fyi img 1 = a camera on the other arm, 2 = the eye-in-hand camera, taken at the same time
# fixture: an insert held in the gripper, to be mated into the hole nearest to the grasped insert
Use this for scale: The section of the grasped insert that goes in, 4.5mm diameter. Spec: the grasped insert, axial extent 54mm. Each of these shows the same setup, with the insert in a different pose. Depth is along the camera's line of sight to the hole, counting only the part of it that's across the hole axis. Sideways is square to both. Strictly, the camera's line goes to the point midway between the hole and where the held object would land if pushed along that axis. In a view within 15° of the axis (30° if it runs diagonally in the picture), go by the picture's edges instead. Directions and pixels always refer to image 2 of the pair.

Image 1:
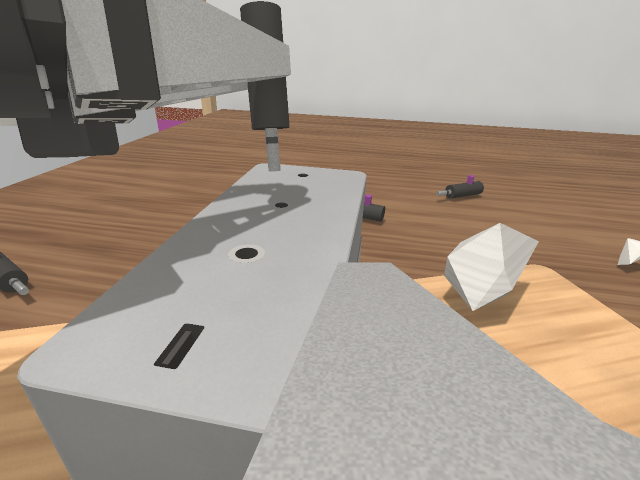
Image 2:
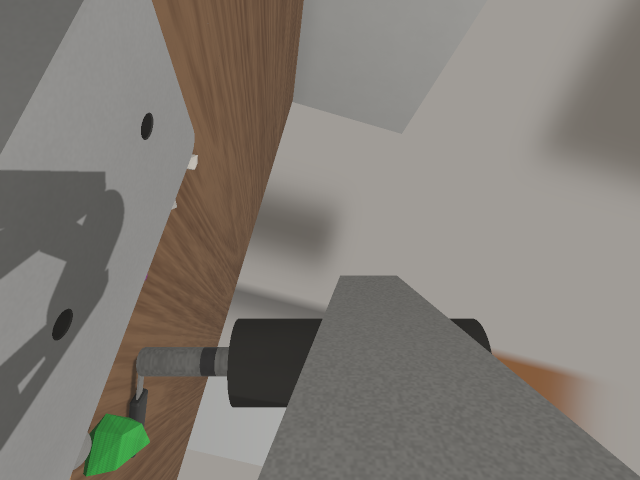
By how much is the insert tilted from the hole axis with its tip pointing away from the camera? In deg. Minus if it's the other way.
+9
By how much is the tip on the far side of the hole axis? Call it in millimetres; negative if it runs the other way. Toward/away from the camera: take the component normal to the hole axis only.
-1.4
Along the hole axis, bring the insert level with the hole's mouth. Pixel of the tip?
(51,339)
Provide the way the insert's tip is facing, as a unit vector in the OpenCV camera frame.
[-1.00, 0.00, 0.00]

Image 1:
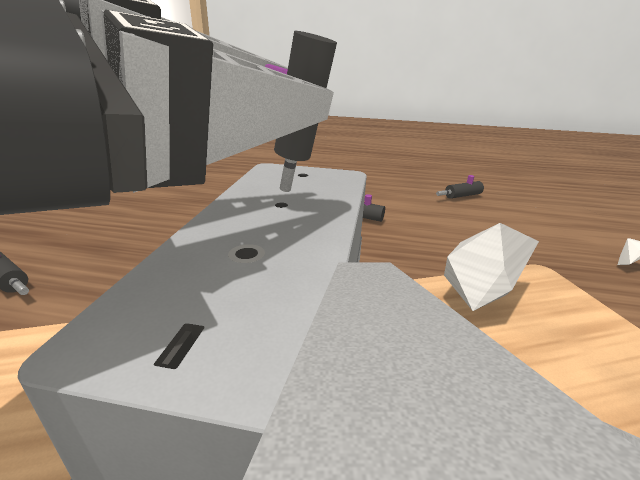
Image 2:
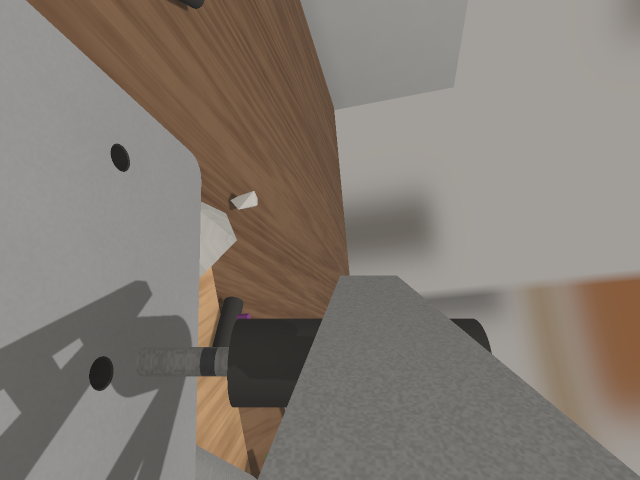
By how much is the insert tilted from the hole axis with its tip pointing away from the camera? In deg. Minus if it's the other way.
-12
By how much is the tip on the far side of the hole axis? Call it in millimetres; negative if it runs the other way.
+1.3
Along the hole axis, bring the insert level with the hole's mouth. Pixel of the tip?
(108,364)
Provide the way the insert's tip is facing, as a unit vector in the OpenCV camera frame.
[-1.00, 0.00, 0.00]

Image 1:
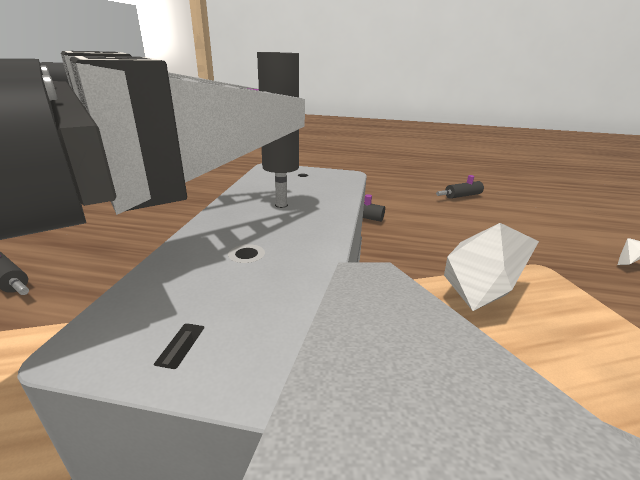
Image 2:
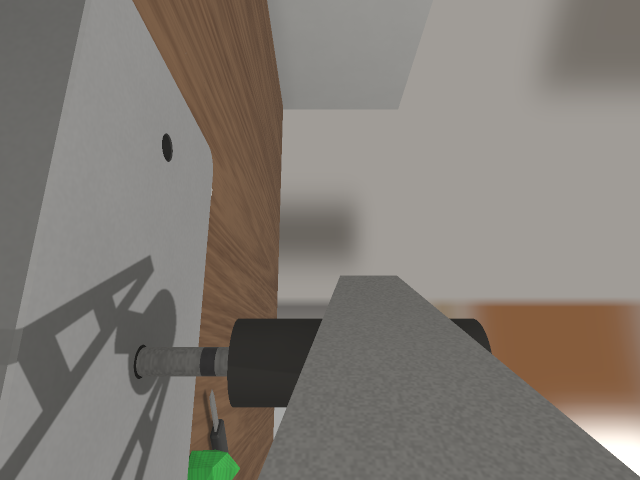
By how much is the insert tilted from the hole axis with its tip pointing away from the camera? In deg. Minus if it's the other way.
0
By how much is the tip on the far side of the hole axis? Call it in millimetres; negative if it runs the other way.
0.0
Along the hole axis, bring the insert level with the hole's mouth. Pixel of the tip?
(141,361)
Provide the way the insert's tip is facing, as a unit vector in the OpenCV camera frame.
[-1.00, 0.00, 0.00]

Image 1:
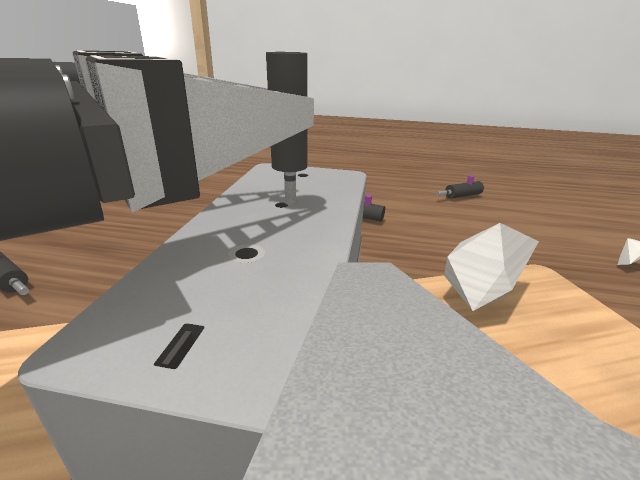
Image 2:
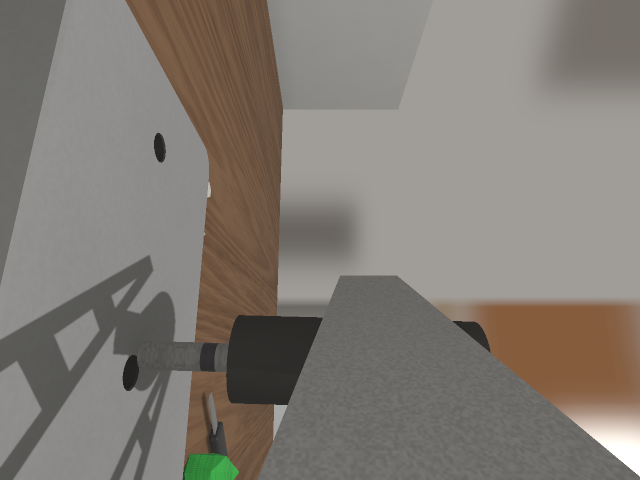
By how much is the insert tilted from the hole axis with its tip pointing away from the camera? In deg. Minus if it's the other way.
+1
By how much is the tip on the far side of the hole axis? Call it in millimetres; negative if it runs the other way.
+3.1
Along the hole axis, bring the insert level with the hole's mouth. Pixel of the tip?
(142,355)
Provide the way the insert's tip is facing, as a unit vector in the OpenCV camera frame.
[-1.00, -0.02, 0.02]

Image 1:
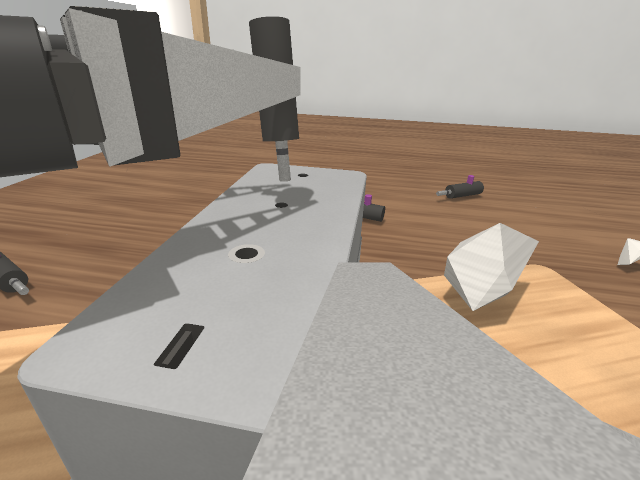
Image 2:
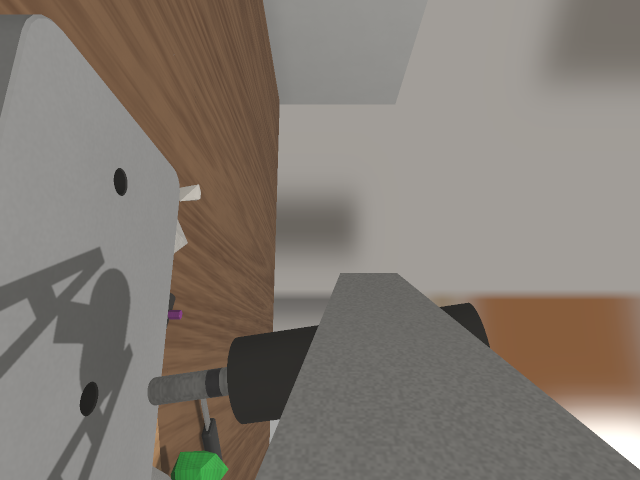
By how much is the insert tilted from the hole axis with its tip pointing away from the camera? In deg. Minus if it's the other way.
+8
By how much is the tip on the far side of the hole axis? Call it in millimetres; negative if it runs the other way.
+1.3
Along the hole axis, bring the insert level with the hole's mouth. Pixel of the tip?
(95,391)
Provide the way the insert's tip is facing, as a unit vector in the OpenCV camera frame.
[-0.98, 0.17, 0.08]

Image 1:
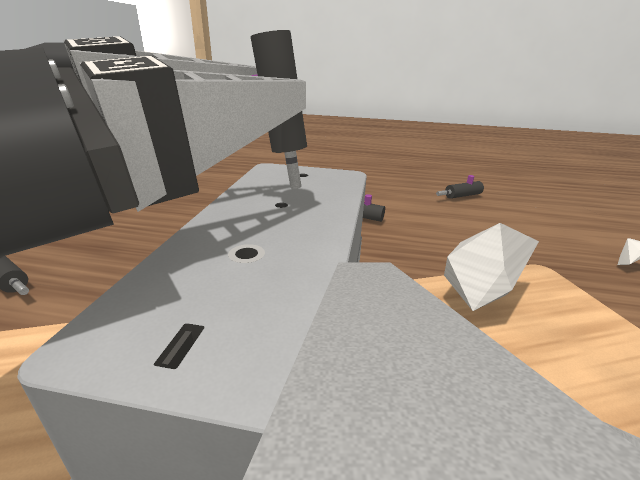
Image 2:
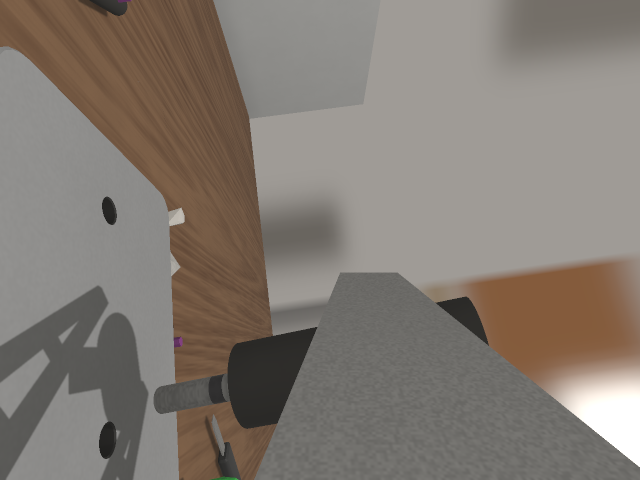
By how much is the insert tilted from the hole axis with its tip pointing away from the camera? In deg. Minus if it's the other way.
+10
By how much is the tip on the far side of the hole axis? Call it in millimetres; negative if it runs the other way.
+4.6
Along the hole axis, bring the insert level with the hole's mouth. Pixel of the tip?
(123,405)
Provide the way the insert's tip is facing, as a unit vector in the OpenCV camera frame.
[-0.97, 0.22, 0.12]
